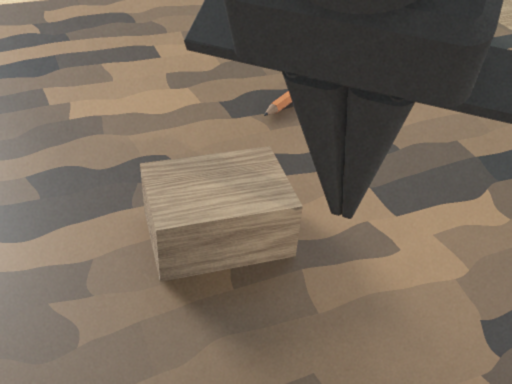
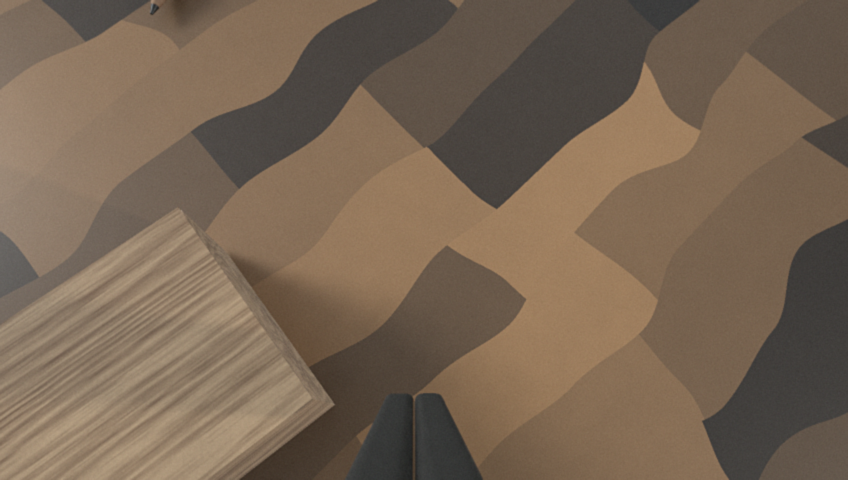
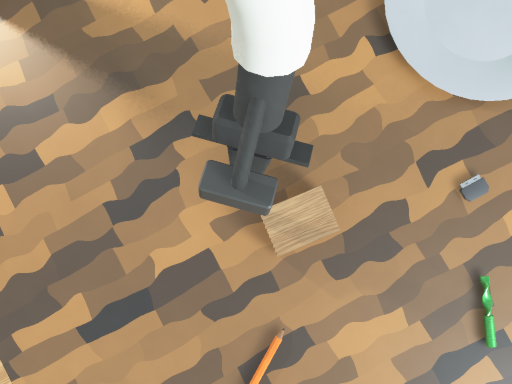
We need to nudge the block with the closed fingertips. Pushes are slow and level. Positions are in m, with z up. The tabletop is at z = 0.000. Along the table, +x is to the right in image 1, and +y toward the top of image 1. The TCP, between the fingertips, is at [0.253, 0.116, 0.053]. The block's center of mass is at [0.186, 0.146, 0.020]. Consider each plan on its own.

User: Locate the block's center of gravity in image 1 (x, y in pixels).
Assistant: [218, 210]

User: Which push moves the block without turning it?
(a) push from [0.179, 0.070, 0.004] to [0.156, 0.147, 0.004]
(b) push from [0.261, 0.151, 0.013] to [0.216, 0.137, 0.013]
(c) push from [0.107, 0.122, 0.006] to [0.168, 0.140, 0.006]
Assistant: (c)

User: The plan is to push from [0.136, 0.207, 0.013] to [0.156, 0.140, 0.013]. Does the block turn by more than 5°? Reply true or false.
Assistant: true

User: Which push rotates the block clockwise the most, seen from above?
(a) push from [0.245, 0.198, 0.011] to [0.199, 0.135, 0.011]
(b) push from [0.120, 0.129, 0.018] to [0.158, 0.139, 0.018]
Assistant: (a)

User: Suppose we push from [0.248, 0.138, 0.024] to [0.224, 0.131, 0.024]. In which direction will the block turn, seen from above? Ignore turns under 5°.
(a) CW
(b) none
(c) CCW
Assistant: a

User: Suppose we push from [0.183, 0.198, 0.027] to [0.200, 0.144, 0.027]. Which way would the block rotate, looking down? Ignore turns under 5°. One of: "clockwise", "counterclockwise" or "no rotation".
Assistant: clockwise

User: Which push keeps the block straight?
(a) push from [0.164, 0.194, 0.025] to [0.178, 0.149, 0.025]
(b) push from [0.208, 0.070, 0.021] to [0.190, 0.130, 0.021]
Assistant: (b)
